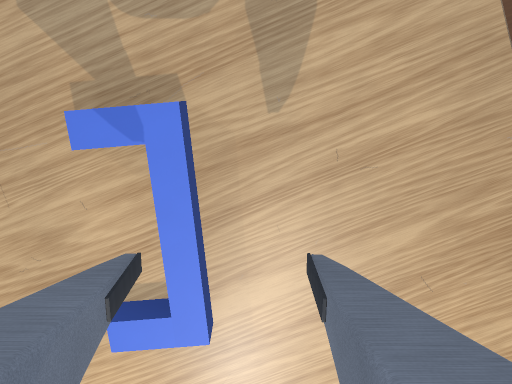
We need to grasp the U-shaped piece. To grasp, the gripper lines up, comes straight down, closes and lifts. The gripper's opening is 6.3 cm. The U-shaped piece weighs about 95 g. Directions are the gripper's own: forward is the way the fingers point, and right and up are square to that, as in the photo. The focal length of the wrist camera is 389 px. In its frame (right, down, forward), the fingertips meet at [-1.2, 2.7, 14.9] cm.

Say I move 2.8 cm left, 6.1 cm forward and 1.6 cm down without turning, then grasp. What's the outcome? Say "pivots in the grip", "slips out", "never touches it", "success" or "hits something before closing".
never touches it
